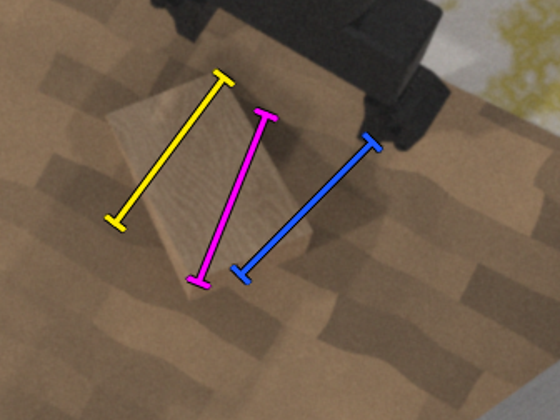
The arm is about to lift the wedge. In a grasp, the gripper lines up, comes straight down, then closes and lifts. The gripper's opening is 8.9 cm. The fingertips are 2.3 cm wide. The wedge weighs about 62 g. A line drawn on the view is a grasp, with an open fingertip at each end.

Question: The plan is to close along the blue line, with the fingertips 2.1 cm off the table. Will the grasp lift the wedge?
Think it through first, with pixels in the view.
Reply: Open fingertips: [240, 274] and [372, 142]
Way in: a finger hits the wedge at [233, 259].
Answer: No.
